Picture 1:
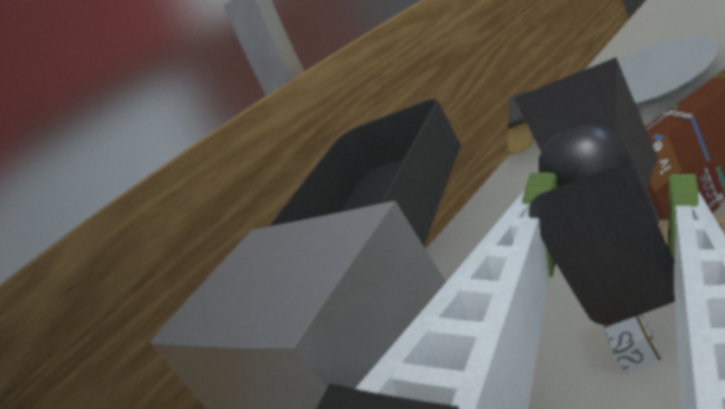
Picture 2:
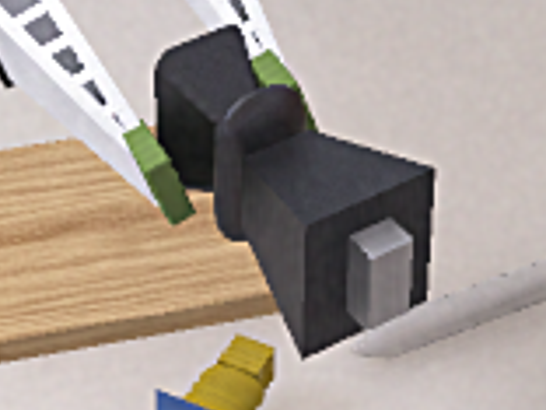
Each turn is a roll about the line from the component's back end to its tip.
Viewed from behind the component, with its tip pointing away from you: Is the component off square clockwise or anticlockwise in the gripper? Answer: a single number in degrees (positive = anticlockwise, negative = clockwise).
20
